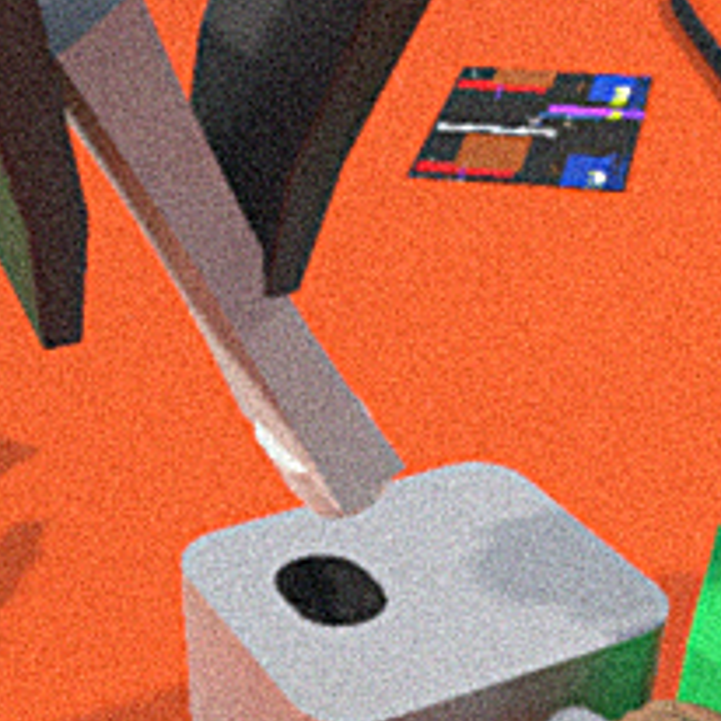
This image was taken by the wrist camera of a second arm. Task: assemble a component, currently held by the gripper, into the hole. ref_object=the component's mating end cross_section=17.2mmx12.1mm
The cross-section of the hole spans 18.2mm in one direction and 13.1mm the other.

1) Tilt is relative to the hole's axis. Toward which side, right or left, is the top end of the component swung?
left
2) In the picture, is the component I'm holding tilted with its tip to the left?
No
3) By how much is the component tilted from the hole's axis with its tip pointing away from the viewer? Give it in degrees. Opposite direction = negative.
16
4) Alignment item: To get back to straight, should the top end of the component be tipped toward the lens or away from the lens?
The top end should be tipped 16° away from the lens.
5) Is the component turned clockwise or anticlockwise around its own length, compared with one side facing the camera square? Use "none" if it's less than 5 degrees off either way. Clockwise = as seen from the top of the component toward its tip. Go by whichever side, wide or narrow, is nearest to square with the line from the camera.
anticlockwise
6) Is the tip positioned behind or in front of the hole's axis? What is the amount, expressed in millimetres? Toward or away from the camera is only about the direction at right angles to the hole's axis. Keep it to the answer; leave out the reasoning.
4.9 mm in front
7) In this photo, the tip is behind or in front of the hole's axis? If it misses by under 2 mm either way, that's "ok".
in front
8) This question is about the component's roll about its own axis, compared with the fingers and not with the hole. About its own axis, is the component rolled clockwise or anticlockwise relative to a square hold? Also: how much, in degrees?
0 degrees
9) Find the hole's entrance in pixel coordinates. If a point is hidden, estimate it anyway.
(330, 589)
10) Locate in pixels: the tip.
(341, 472)
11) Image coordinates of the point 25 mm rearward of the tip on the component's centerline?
(251, 325)
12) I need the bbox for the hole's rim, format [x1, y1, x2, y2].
[273, 554, 387, 627]
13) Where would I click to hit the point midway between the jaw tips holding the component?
(134, 243)
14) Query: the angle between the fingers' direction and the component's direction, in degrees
35
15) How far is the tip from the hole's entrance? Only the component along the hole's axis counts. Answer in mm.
20.5 mm
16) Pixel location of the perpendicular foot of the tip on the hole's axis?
(330, 453)
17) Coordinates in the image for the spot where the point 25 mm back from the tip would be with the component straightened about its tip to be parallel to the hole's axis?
(343, 274)
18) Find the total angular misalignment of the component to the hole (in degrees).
29
